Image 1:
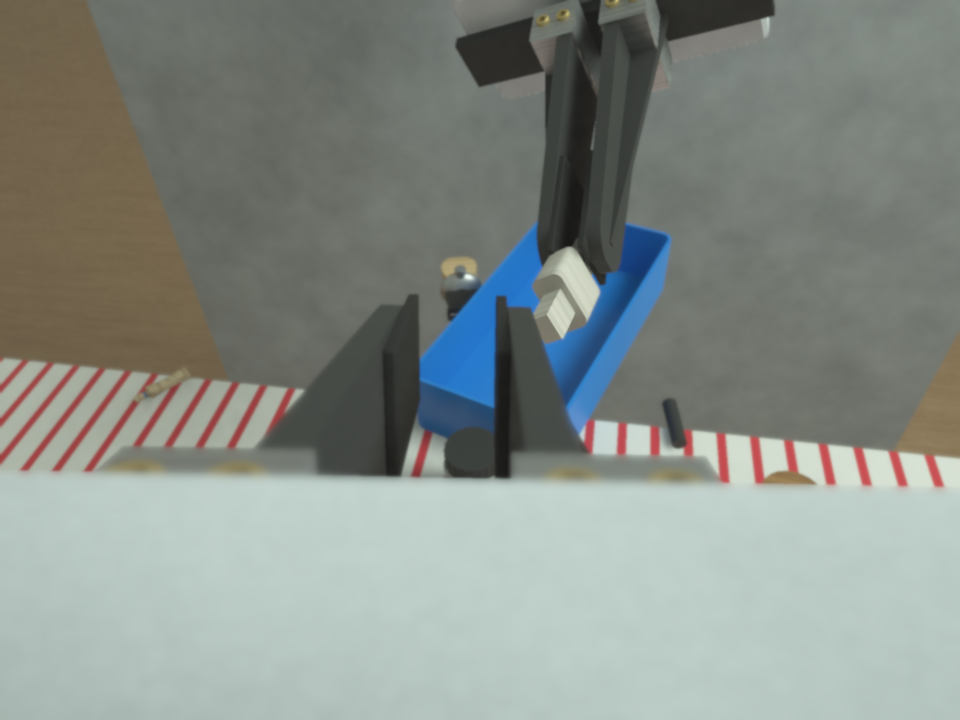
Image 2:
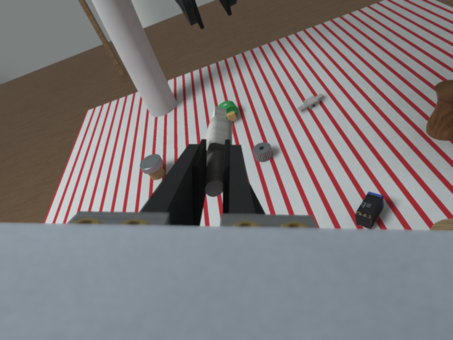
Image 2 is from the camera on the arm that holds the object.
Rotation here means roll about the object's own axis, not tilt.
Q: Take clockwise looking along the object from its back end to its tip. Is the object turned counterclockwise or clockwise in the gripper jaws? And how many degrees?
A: Clockwise, 16°

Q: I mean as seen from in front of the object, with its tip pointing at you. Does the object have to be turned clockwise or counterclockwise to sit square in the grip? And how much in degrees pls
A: Clockwise, 16°

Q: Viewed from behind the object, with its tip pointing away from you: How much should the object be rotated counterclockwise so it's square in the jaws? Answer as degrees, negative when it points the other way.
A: 16
